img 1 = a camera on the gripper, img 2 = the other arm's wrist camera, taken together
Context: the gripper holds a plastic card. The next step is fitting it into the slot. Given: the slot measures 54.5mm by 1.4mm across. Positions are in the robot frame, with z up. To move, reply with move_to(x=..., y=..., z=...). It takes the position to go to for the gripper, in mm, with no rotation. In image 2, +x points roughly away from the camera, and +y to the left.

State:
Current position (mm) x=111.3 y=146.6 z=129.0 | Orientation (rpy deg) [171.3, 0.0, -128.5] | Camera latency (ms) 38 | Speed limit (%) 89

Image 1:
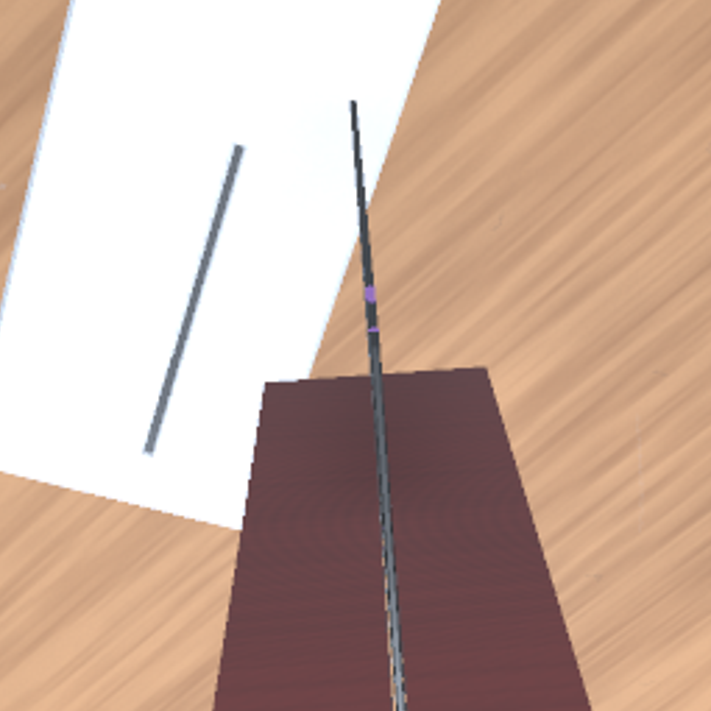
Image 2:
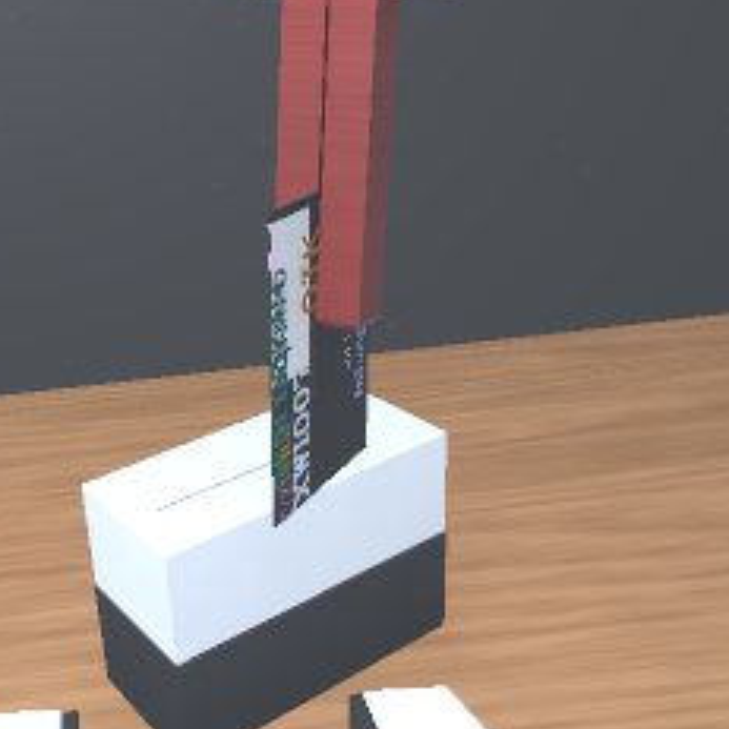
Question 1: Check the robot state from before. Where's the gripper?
x=111.3 y=146.6 z=129.0
